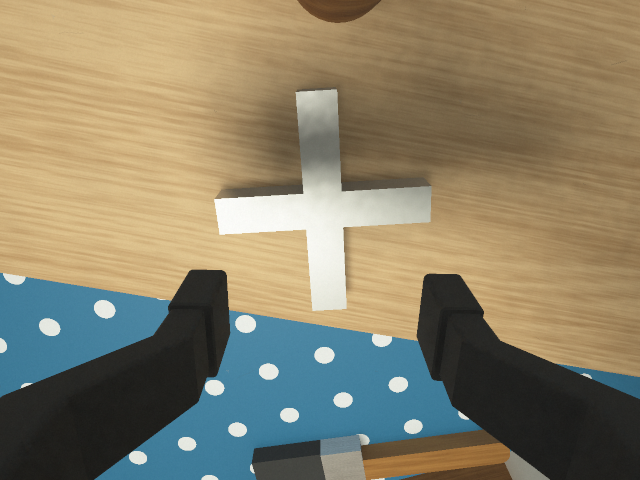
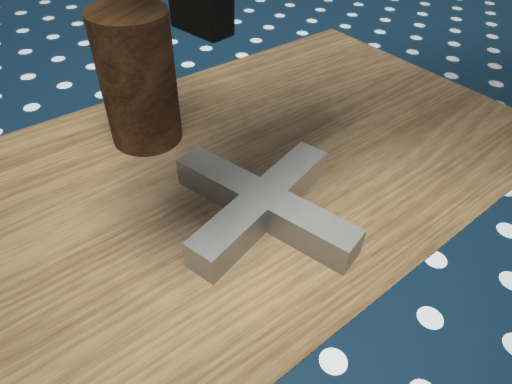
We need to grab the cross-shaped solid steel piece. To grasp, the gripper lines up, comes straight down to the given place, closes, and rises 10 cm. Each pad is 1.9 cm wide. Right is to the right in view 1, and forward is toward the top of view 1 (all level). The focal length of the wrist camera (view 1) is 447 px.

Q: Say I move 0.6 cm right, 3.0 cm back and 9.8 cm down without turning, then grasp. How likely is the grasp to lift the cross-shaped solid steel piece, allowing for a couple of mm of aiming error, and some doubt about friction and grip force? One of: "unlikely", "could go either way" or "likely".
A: could go either way
